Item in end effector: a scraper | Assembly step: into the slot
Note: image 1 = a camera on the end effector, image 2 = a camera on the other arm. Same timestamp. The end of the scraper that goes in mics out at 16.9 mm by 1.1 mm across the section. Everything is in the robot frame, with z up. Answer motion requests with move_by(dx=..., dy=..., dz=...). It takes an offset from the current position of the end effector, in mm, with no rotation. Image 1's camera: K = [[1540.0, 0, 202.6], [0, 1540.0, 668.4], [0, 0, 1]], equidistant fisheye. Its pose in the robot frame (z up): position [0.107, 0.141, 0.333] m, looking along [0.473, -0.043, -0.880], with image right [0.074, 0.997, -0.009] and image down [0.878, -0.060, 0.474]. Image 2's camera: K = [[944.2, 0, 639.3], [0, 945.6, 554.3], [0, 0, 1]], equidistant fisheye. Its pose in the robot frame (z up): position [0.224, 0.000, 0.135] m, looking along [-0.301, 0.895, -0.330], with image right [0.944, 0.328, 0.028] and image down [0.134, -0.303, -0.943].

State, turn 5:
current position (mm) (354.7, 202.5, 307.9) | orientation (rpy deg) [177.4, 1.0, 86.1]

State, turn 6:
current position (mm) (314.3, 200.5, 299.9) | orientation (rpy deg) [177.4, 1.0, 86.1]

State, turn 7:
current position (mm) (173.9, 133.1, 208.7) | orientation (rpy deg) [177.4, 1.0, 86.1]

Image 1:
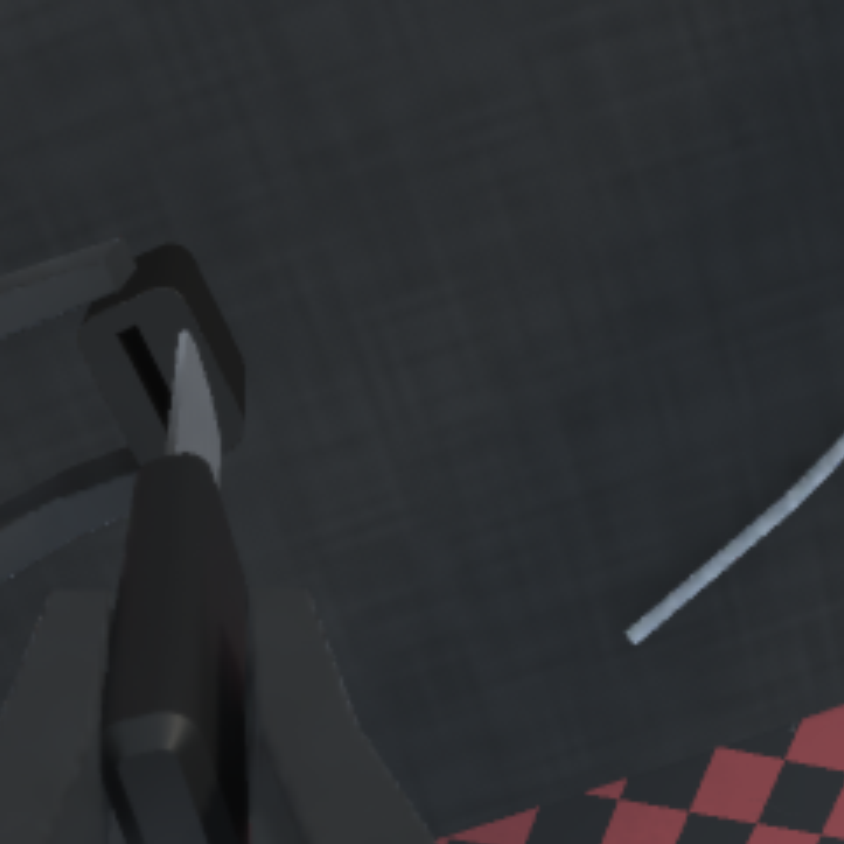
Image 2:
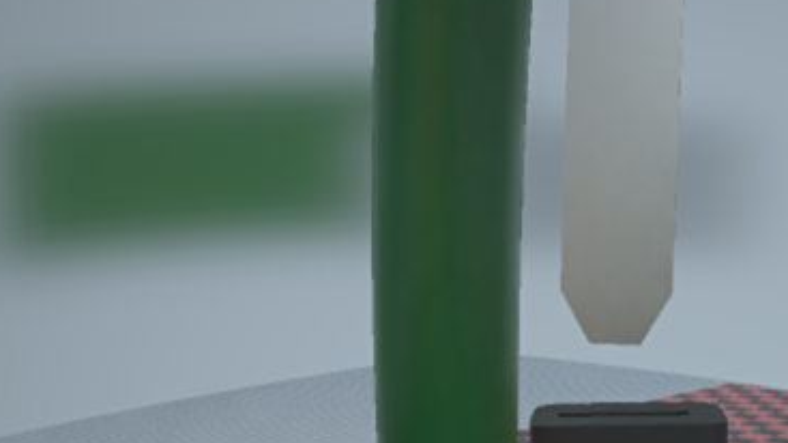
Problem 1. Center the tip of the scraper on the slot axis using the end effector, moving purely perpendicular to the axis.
move_by(dx=4.3, dy=-7.7, dz=0.1)
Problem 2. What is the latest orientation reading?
[177.4, 1.0, 86.1]
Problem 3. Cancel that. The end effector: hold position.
move_by(dx=0.0, dy=0.0, dz=0.0)
